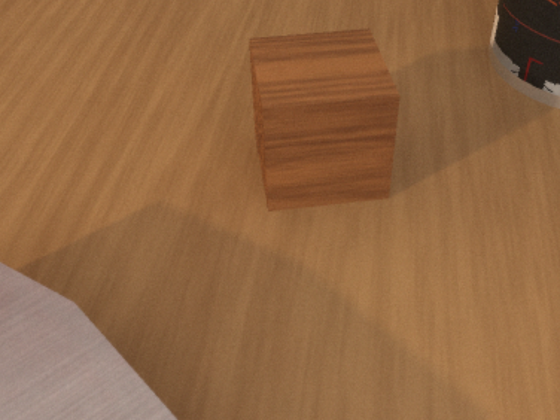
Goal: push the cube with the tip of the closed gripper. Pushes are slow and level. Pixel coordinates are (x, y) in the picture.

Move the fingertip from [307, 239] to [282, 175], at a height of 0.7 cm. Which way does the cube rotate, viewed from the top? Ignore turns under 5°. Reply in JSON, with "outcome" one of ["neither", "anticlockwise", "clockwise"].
{"outcome": "clockwise"}
